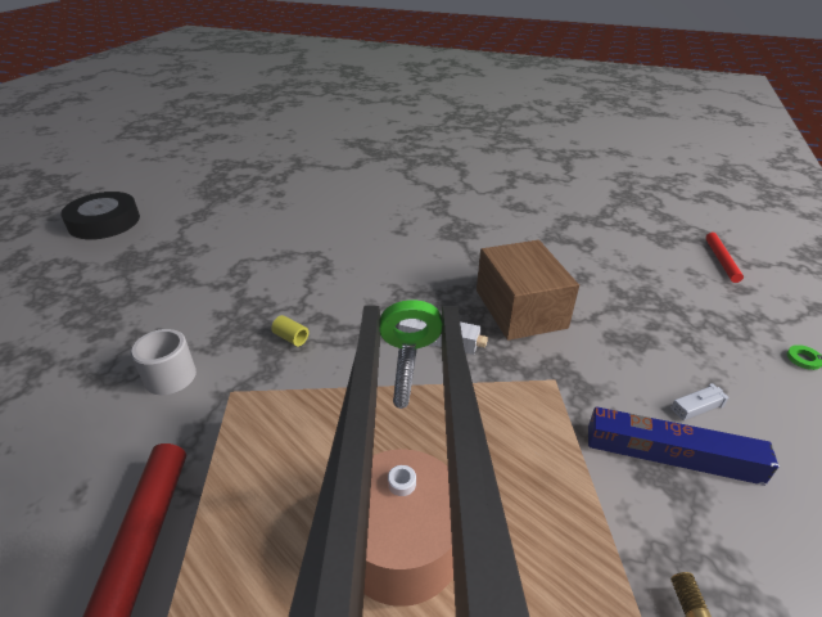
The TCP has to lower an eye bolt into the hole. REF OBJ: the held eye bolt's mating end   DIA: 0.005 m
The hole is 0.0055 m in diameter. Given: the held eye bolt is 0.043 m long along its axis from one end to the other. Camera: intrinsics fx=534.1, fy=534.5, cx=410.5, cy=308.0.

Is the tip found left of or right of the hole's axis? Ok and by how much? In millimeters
Left, 0.1 mm

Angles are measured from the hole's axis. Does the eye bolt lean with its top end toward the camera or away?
toward

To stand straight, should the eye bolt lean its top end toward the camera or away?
away

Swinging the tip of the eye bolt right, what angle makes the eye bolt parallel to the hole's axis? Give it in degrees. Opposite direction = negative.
+5

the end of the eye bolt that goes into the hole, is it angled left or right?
left

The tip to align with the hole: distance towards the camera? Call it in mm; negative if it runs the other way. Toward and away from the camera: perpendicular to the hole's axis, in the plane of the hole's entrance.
+11.2

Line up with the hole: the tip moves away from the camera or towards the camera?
Towards

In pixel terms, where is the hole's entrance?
(401, 476)

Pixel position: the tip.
(400, 402)

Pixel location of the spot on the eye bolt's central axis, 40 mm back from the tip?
(412, 313)

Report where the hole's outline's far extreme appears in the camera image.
(401, 468)

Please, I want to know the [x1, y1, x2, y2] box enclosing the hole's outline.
[393, 468, 410, 484]

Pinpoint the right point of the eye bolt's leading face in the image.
(408, 402)

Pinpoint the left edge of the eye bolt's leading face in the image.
(392, 401)

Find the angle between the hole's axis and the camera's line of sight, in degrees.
34 deg

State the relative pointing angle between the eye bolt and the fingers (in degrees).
81 deg

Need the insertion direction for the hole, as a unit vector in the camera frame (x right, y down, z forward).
[0.00, 0.78, 0.63]

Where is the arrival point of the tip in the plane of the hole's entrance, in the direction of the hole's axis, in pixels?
(401, 446)
